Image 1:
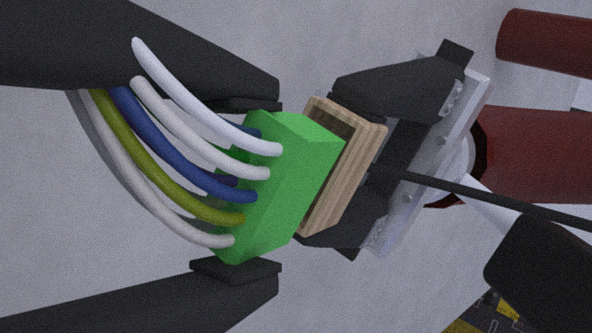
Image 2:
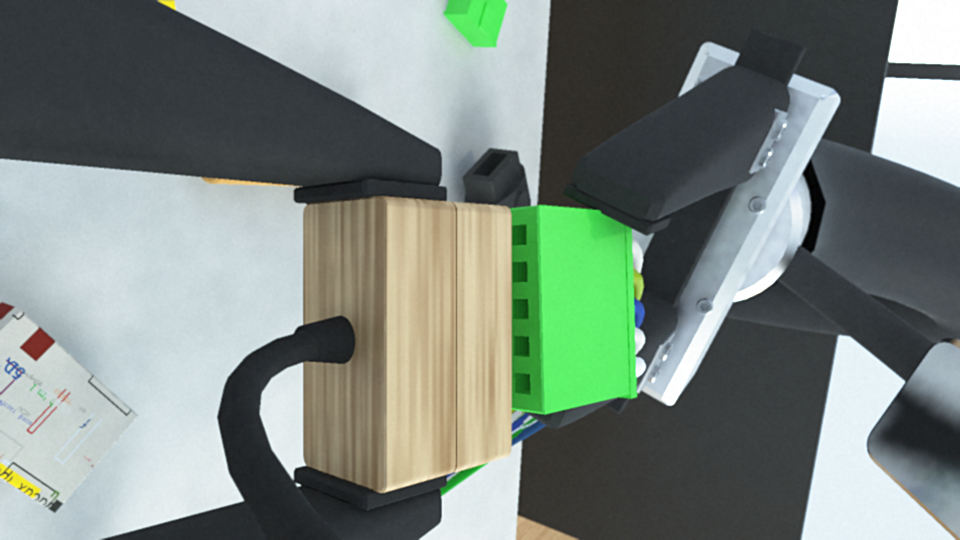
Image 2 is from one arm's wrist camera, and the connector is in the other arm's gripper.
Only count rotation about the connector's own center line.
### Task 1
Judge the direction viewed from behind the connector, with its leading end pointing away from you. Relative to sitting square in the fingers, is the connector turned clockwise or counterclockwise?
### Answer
Clockwise

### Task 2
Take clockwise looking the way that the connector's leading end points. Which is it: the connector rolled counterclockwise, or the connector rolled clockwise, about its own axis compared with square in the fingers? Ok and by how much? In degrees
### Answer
Clockwise, 31 deg

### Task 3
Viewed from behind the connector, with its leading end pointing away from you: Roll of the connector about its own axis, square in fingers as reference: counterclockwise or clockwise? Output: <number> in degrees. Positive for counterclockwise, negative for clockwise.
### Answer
-31

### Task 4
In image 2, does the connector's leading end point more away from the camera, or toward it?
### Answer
Toward

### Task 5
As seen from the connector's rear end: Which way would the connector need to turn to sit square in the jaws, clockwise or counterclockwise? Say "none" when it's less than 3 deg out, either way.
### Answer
Counterclockwise
